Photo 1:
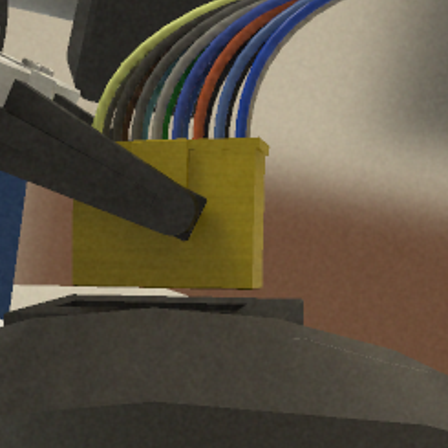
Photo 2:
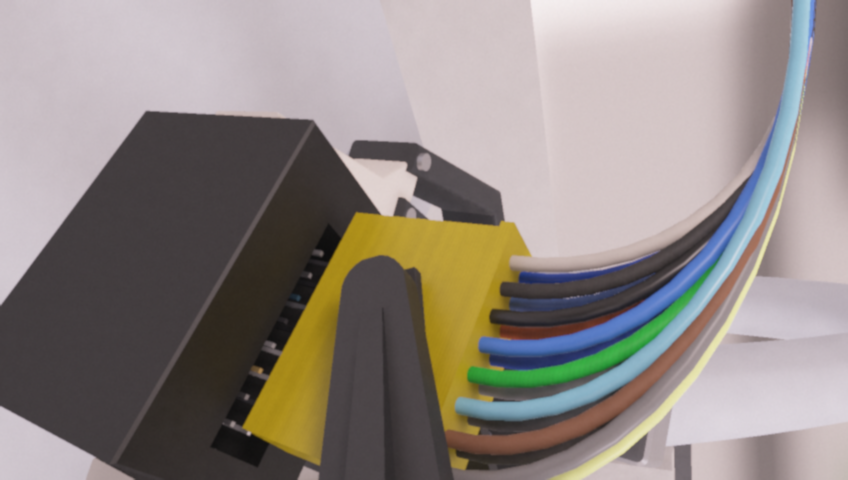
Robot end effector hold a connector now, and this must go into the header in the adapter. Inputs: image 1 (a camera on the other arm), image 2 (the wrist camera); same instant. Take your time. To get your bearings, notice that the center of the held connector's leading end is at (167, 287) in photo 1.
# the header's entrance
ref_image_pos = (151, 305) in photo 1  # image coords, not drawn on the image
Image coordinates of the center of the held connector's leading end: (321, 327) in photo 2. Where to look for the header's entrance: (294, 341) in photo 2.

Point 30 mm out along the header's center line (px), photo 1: (150, 153)
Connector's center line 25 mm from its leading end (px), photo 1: (168, 161)
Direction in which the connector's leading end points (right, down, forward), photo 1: [-0.01, 1.00, 0.09]
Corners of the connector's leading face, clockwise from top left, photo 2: (354, 212), (385, 249), (286, 451), (240, 427)
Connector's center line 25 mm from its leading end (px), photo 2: (460, 360)
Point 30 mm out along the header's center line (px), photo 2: (464, 391)
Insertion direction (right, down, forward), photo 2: [-0.86, -0.14, 0.49]
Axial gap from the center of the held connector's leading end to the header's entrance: 3.7 mm
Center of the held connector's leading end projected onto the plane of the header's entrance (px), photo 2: (304, 322)
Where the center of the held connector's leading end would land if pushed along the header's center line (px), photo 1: (167, 305)
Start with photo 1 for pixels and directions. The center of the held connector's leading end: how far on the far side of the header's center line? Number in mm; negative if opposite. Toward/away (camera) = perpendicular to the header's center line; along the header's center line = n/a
-1.0
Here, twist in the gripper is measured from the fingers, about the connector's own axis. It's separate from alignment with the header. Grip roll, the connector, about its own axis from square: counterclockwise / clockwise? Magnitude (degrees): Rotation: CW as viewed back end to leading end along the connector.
Clockwise, 4 degrees
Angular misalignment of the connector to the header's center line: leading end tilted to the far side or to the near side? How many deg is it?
Near side, 4 degrees
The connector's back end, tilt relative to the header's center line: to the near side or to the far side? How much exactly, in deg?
Far side, 4 degrees
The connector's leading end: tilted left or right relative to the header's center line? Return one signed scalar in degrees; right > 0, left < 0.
-1
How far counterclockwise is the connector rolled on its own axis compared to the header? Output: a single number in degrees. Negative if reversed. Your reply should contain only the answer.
-1
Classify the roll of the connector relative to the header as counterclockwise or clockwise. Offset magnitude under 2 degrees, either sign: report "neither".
neither
